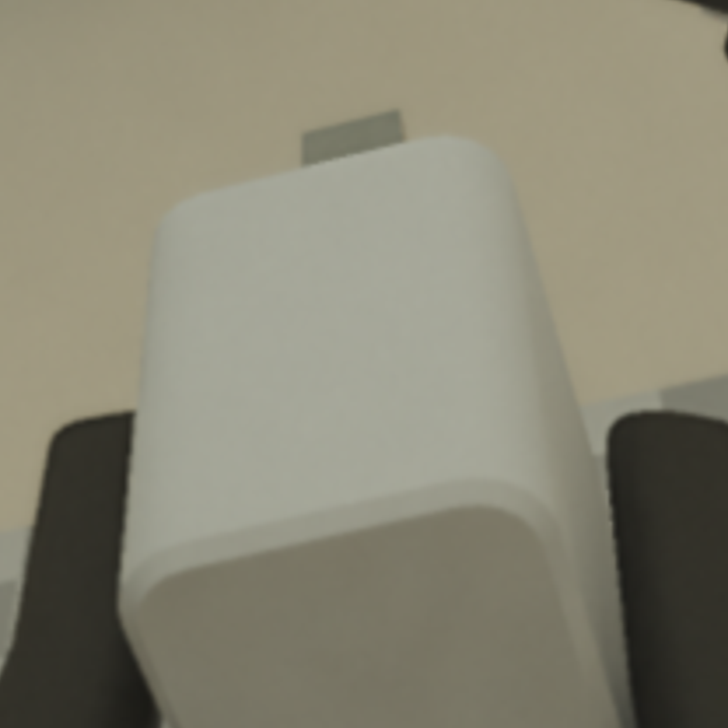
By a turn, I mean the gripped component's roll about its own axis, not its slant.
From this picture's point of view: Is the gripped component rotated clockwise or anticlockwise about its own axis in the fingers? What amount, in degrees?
15° anticlockwise
